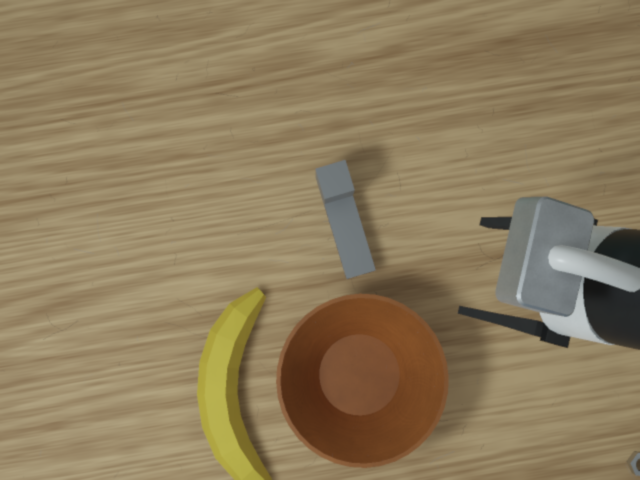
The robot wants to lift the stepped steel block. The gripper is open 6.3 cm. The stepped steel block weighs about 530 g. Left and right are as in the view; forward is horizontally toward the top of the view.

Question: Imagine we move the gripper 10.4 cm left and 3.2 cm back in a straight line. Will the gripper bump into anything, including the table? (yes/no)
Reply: no
